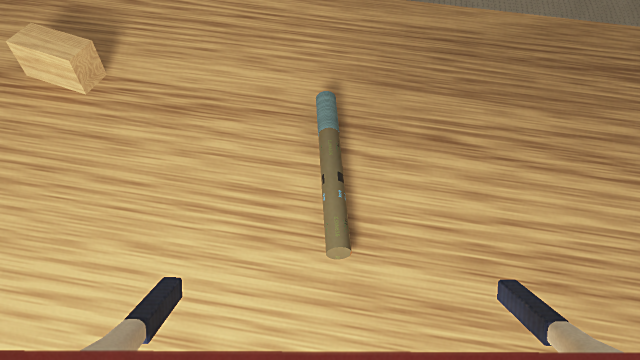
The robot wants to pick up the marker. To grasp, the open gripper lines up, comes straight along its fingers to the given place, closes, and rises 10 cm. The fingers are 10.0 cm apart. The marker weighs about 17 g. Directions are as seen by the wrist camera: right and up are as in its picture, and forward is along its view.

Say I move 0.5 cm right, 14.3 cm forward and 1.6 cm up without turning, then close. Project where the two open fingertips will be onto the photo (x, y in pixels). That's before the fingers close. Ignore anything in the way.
(258, 209) and (417, 210)

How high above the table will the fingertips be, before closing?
2.1 cm

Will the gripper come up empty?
Yes.

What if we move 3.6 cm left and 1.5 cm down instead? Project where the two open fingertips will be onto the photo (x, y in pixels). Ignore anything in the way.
(67, 334) and (383, 335)
